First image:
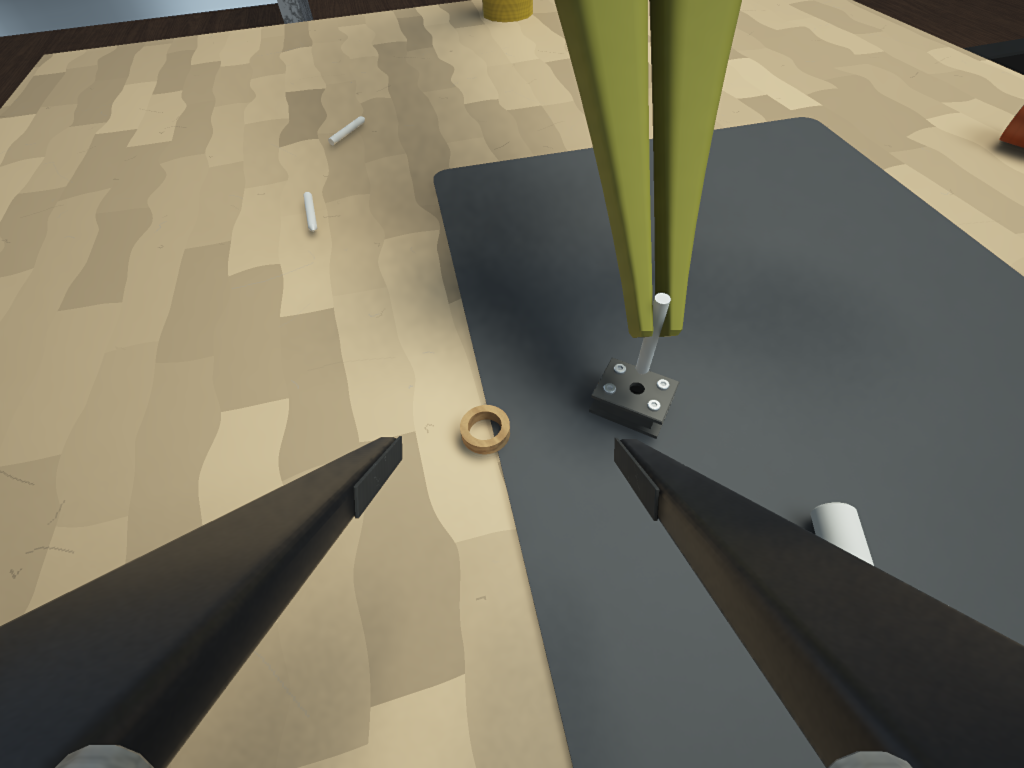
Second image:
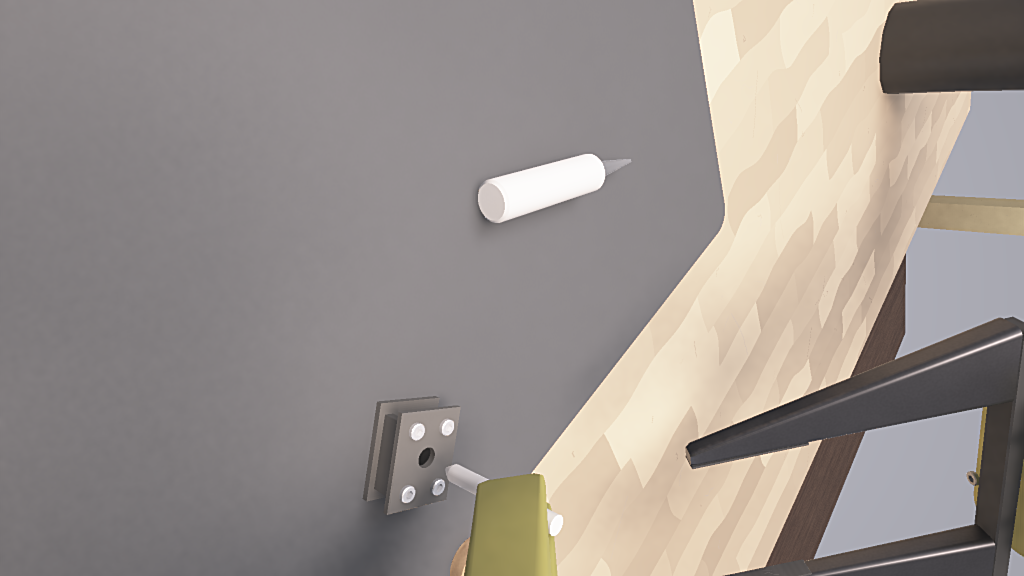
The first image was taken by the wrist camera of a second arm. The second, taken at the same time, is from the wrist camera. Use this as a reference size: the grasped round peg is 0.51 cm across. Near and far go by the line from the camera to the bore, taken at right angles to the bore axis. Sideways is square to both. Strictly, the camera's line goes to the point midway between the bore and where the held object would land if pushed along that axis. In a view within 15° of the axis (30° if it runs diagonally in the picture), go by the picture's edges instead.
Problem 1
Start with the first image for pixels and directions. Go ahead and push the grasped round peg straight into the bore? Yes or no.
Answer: Yes. It's lined up and straight, so guide it straight in.
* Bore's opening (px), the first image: (637, 388)
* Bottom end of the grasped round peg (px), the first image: (640, 373)
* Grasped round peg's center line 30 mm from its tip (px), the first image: (656, 319)
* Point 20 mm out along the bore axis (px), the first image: (645, 356)
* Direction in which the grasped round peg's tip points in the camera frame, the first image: [0.03, 0.60, 0.80]
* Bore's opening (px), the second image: (426, 457)
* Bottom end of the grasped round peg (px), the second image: (446, 469)
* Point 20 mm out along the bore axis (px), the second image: (473, 482)
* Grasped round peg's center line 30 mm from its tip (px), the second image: (526, 509)
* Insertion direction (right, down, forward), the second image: [-0.73, -0.16, 0.66]
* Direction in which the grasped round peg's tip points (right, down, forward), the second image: [-0.74, -0.15, 0.66]
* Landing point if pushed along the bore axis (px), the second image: (426, 458)
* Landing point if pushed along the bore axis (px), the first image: (636, 387)
